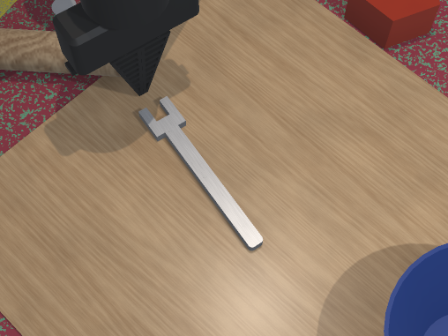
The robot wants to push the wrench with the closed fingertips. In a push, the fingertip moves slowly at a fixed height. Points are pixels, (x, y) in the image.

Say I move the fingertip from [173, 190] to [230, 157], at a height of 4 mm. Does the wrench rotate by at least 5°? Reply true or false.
true
